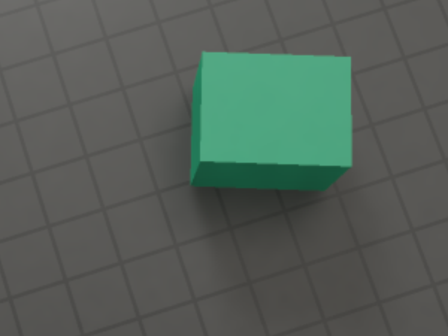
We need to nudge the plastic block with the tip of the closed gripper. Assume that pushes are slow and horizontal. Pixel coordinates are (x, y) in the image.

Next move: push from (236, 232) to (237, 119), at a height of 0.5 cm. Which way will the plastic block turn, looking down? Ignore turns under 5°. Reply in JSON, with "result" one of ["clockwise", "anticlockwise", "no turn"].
{"result": "clockwise"}
